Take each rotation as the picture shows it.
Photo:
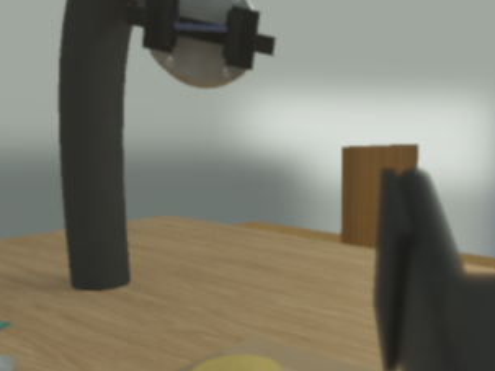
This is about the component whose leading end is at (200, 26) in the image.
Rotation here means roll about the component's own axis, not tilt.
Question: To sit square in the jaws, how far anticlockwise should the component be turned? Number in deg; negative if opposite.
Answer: -9
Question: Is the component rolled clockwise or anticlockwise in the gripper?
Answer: anticlockwise
